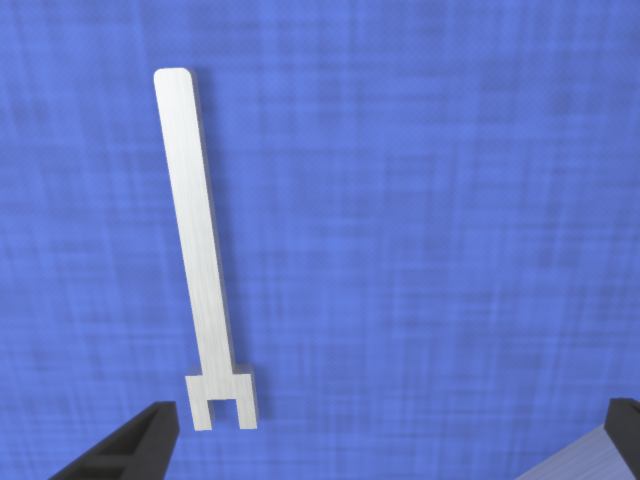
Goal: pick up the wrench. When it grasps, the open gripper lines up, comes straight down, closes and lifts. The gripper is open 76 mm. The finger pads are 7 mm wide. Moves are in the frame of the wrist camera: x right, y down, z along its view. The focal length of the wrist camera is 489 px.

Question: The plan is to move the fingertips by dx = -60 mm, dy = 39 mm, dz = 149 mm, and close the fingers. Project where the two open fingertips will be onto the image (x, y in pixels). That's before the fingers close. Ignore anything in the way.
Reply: (143, 386) and (301, 384)

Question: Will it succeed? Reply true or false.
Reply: true

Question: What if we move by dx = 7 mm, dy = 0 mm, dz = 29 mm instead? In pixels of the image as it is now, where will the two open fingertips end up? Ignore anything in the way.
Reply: (243, 372) and (564, 369)

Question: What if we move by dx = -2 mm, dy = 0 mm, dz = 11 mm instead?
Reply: (181, 396) and (562, 393)

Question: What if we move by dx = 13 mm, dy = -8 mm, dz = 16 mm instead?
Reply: (259, 348) and (621, 345)
